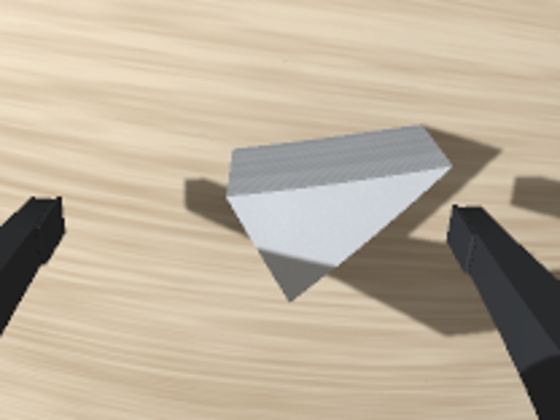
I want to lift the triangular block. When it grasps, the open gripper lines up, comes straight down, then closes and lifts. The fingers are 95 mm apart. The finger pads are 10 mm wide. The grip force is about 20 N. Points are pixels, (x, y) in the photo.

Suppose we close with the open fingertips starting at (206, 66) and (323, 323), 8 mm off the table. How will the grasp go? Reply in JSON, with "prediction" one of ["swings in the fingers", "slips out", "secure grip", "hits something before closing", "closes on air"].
{"prediction": "secure grip"}
